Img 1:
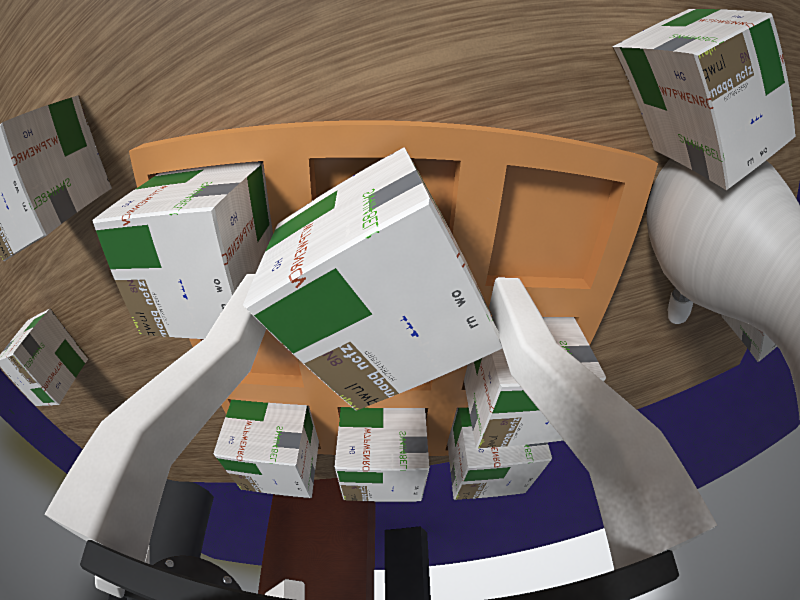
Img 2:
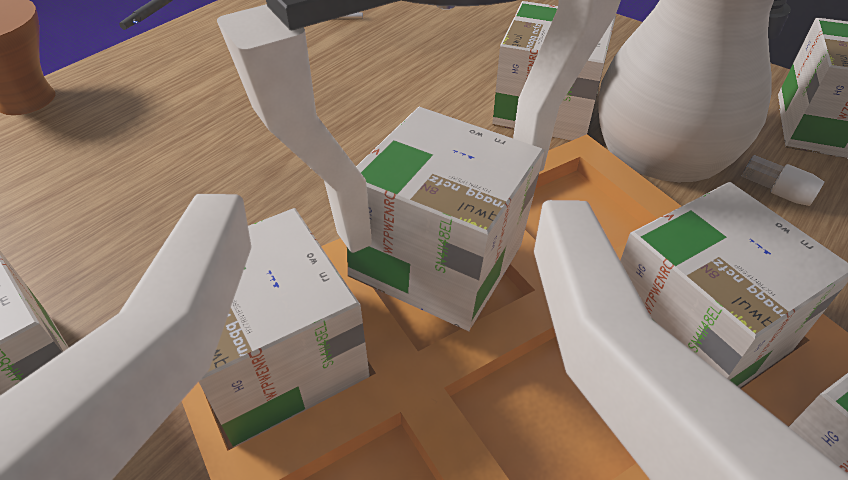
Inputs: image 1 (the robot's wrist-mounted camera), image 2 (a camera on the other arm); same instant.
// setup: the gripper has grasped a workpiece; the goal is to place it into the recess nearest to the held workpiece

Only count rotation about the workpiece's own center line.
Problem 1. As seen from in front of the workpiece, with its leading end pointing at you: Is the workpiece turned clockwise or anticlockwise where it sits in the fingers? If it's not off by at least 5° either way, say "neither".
Clockwise
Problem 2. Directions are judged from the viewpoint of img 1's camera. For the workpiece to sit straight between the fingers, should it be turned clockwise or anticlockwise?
Clockwise
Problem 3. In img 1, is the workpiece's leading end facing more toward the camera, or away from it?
Away
